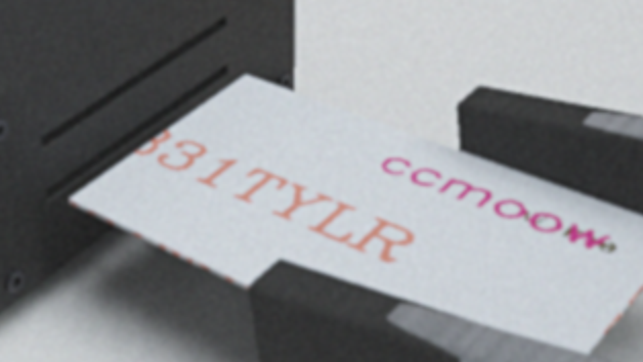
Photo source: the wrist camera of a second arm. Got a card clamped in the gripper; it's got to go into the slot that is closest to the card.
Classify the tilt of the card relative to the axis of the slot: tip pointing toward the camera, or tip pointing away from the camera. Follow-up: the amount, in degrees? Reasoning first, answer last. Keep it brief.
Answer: If it were straight, the card would be seen about 58° from end-on
It's seen about 57° from end-on
Its back end leans 58 - 57 = 1° toward the camera, so its tip points away from the camera
Answer: Away, 1°
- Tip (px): (162, 134)
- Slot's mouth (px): (143, 128)
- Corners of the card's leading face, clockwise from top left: (73, 194), (241, 77), (241, 81), (74, 198)
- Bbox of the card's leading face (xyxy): [73, 77, 241, 198]
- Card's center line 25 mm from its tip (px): (271, 180)
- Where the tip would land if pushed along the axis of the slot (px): (145, 127)
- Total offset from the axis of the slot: 0.7 mm
